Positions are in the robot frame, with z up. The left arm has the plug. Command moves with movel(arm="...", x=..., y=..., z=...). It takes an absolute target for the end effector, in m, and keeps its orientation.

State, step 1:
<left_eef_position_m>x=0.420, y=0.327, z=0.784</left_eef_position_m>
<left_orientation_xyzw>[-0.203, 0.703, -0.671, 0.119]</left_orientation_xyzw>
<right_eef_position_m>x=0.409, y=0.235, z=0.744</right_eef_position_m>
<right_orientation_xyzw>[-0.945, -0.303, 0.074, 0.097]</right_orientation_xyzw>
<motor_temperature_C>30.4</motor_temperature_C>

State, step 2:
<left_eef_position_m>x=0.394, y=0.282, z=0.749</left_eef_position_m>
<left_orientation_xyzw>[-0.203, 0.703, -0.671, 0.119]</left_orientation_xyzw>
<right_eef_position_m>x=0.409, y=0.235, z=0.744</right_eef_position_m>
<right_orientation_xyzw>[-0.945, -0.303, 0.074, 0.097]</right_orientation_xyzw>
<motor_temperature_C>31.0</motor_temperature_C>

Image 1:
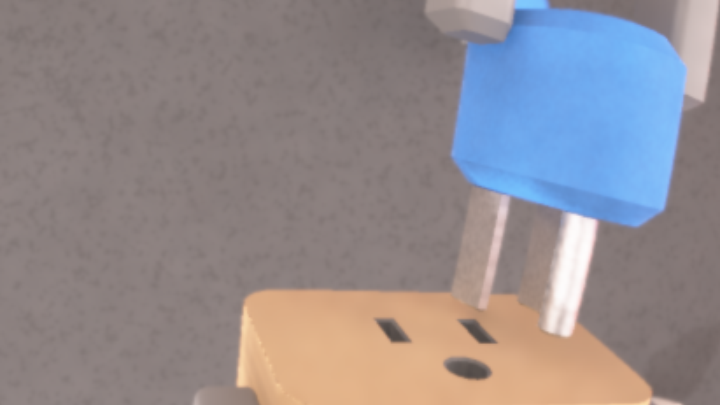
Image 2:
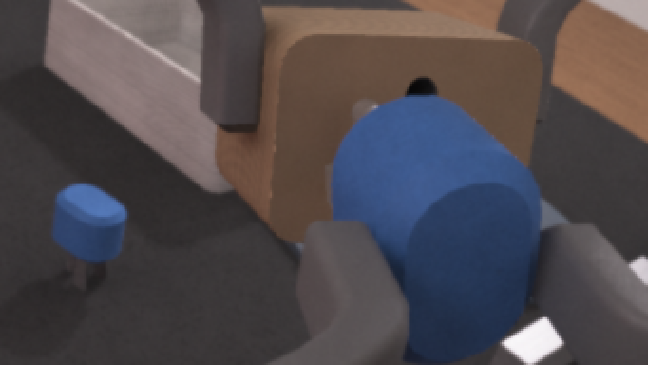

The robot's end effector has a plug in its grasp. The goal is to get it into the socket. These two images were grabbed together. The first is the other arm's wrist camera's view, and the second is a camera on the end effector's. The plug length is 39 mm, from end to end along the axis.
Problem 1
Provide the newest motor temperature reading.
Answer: 31.0 C

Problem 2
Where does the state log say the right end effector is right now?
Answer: x=0.409, y=0.235, z=0.744
